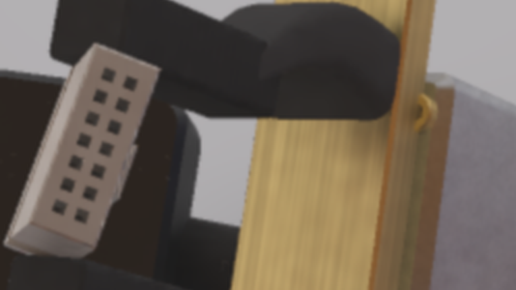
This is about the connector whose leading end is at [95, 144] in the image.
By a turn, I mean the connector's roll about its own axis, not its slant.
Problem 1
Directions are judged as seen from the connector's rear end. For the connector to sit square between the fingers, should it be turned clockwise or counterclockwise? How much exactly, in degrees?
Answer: Clockwise, 11°
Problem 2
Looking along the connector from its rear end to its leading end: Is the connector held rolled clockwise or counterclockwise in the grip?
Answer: Counterclockwise
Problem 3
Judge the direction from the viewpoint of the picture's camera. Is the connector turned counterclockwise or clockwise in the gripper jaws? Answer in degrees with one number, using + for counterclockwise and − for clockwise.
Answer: -11
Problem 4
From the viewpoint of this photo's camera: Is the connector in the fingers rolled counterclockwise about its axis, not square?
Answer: No
